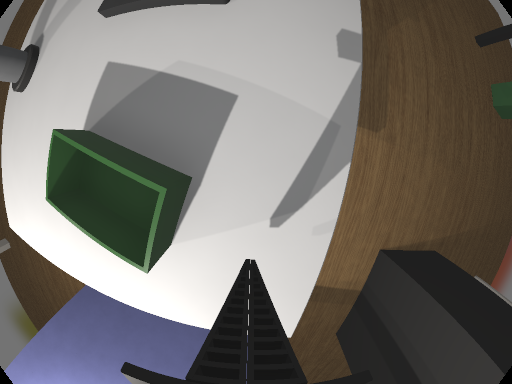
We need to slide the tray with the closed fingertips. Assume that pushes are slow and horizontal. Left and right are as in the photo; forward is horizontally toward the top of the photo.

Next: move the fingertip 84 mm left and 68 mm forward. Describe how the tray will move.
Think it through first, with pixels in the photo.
The push goes from [250, 263] to [141, 179].
In the photo, it goes mostly left.
The center of mass is at [109, 188].
The push's line passes above the center of mass.
Pushing left, above the center of mass, turns it counterclockwise.
Answer: It slides, and turns counterclockwise by about 15° (seen from above).

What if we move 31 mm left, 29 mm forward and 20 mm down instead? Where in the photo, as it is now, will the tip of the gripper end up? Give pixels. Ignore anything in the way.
[213, 220]

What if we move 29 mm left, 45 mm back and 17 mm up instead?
[215, 315]

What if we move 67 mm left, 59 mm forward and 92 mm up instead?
[60, 241]

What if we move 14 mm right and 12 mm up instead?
[269, 271]
